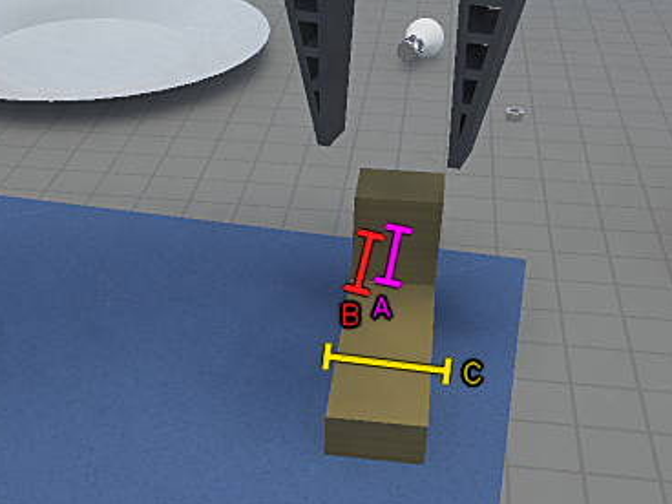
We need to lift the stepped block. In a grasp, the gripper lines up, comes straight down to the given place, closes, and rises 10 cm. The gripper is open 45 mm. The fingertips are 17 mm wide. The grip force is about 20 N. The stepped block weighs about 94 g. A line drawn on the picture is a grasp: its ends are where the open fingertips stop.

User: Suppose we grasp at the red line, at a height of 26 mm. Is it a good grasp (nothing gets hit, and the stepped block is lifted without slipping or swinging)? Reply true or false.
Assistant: false
